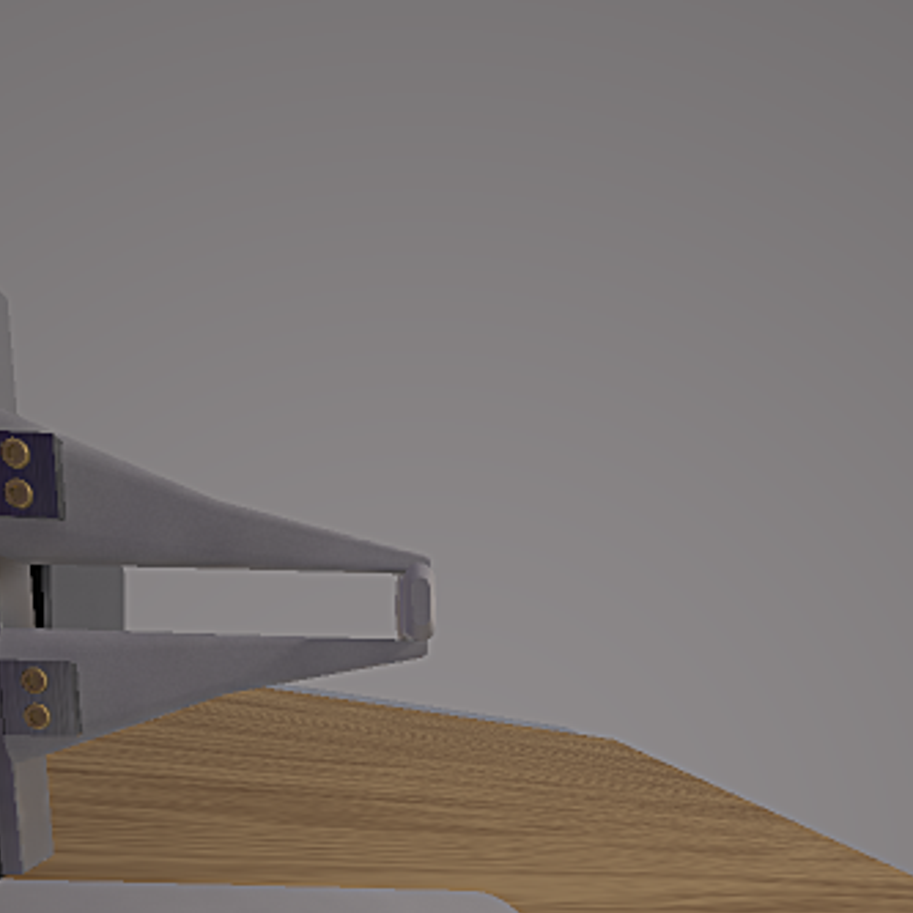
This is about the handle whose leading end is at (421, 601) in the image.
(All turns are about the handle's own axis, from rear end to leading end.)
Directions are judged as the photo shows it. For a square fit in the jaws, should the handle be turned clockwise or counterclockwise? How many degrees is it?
Clockwise, 4 degrees

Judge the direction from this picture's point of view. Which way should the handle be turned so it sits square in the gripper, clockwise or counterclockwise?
Clockwise

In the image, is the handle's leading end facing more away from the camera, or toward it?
Toward
